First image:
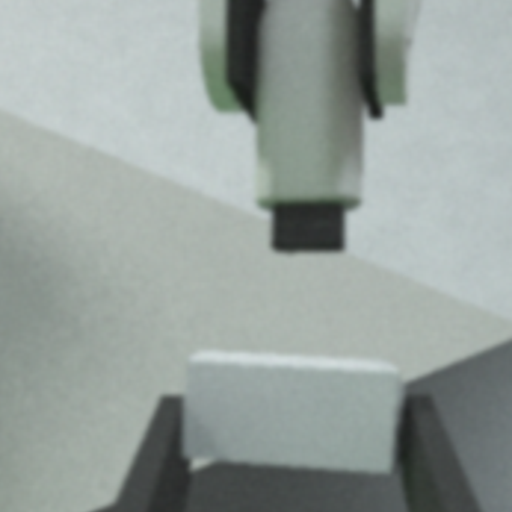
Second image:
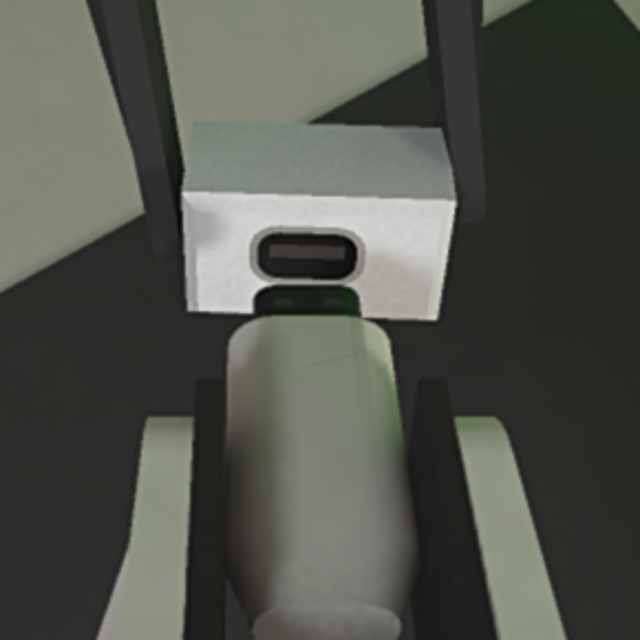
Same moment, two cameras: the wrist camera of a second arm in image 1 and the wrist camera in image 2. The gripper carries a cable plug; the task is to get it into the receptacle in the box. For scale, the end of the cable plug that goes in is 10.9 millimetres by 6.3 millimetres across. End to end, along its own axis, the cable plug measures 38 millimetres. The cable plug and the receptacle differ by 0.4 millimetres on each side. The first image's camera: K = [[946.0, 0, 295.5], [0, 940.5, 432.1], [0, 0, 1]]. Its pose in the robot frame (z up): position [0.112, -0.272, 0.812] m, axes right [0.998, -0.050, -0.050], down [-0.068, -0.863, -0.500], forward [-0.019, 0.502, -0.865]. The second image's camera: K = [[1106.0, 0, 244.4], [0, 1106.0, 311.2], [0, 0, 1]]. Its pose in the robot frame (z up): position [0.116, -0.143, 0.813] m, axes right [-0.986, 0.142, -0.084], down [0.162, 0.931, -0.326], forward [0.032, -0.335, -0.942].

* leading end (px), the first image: [308, 249]
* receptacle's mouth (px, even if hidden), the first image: [306, 361]
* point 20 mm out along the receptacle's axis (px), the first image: [315, 231]
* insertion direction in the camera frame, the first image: [-0.07, 1.00, -0.03]
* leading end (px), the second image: [305, 307]
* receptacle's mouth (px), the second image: [307, 256]
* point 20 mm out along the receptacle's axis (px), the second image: [304, 381]
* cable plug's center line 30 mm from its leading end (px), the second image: [321, 545]
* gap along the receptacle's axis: 15.7 mm
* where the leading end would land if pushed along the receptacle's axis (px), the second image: [307, 212]
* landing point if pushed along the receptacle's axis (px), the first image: [300, 356]
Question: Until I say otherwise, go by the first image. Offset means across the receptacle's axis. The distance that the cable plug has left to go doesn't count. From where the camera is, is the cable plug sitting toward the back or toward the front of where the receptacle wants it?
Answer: front
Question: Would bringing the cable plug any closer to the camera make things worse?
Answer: Yes
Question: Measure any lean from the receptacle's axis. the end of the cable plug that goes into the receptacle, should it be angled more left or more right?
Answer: left
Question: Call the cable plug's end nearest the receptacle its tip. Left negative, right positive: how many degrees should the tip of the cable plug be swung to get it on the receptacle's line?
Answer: -4°
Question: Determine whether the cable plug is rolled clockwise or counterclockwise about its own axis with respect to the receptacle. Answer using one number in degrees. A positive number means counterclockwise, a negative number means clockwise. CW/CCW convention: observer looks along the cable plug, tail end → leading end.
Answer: 0
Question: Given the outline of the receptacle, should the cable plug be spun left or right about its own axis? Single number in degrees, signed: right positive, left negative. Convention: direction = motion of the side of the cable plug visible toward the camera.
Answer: 0
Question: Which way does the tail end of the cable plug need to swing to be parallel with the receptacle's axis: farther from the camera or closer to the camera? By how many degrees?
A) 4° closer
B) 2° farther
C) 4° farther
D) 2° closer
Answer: B
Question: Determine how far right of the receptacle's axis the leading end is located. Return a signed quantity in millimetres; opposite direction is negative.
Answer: -0.9
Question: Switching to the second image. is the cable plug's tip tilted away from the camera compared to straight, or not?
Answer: yes
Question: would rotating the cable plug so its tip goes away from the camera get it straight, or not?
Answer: no
